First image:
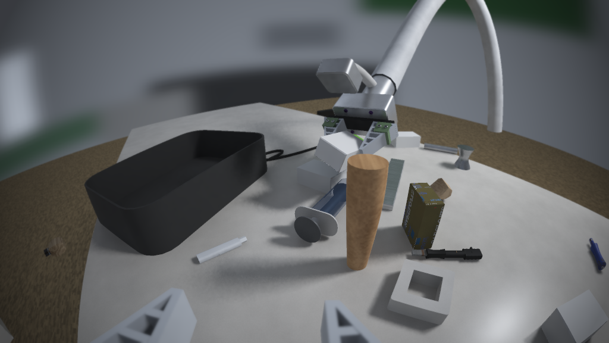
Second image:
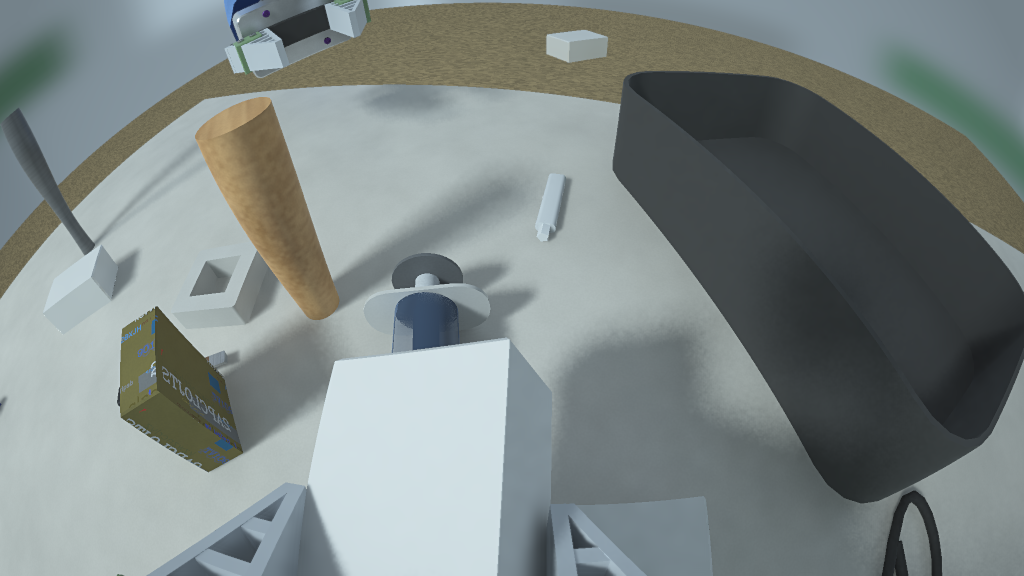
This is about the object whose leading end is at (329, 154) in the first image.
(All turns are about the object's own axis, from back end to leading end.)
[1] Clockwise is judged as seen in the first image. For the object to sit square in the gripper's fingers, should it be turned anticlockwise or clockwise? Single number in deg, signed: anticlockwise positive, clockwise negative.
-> +22.8
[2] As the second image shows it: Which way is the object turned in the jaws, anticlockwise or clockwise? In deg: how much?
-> anticlockwise, 22.8 deg
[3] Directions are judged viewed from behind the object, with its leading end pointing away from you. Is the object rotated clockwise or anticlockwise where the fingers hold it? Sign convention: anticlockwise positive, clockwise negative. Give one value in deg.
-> +22.8
